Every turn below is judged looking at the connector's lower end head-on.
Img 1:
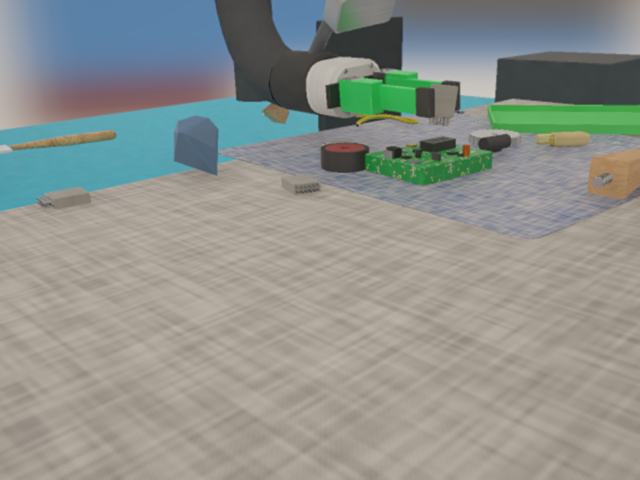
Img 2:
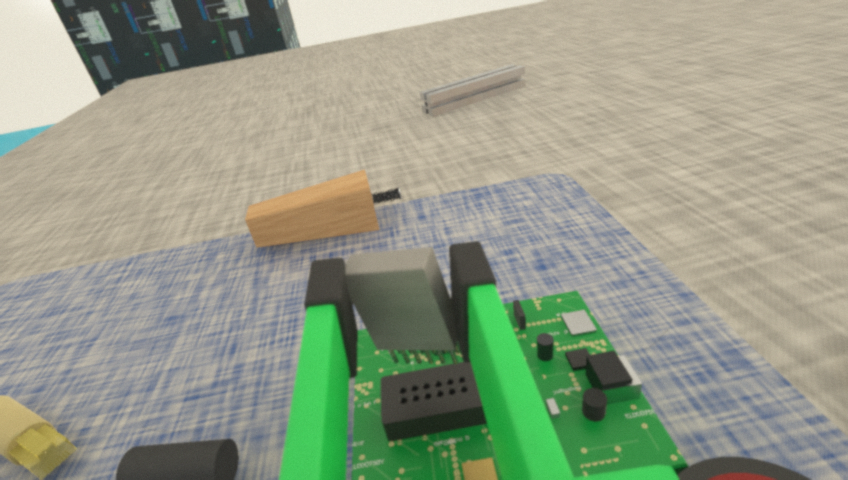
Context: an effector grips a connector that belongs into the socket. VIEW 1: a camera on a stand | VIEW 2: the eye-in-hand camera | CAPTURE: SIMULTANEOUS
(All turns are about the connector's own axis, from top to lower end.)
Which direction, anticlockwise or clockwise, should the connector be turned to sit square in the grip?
Clockwise
